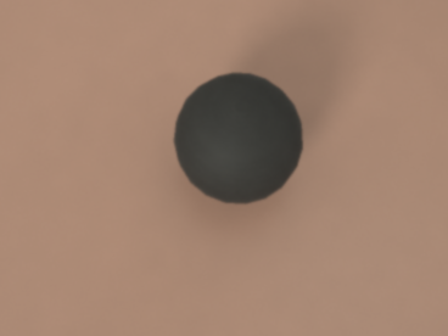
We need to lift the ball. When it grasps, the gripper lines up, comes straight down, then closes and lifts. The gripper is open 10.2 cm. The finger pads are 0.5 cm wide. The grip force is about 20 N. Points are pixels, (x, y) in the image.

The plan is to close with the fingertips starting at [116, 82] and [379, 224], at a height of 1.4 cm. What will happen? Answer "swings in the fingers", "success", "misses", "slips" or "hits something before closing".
success
